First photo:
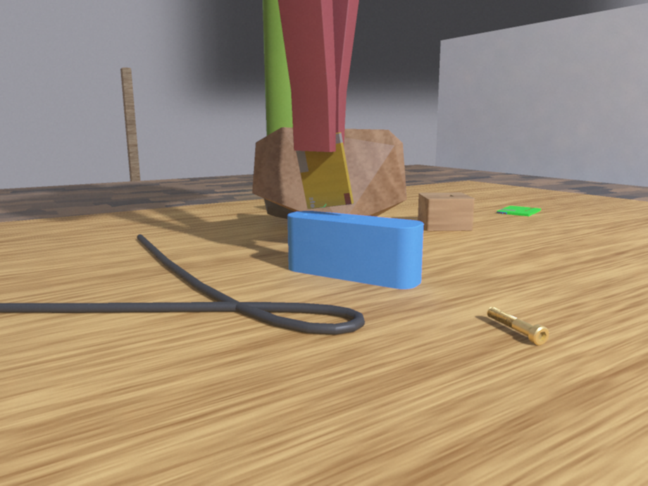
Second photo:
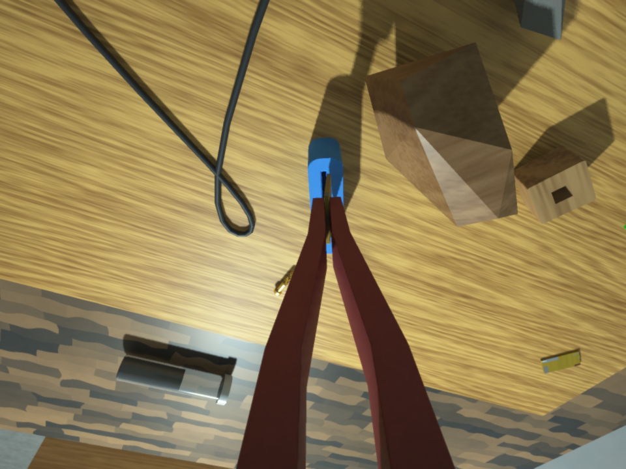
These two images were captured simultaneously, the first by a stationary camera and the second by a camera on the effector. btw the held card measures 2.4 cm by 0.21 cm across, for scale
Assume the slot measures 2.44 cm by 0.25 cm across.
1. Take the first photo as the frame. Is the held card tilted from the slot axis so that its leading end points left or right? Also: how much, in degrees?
Right, 11 degrees
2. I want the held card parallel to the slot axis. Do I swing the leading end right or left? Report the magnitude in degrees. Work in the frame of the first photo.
Left, 11 degrees
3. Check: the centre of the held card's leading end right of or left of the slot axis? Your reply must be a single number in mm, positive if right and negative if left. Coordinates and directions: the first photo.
1
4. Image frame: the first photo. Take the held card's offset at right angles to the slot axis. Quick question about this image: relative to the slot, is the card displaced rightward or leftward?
It's displaced rightward.
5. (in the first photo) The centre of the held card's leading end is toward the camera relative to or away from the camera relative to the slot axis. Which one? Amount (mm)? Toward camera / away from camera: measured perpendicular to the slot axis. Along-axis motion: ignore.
Away, 2 mm
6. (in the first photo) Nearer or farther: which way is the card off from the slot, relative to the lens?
Farther
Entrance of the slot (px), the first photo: (328,216)
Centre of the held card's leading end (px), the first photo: (330,206)
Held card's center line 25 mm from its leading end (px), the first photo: (319,152)
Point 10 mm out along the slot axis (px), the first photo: (328,194)
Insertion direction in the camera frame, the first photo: [0.00, 0.97, 0.23]
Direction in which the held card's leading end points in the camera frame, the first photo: [0.19, 0.96, 0.19]
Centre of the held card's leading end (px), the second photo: (329,195)
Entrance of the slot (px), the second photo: (324,192)
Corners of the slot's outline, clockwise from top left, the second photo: (321,172), (326,171), (327,211), (323,211)
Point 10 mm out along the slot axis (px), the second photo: (325,202)
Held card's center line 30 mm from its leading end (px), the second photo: (327,218)
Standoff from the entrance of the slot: 4 mm
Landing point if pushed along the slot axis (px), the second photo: (329,191)
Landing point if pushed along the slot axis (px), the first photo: (330,215)
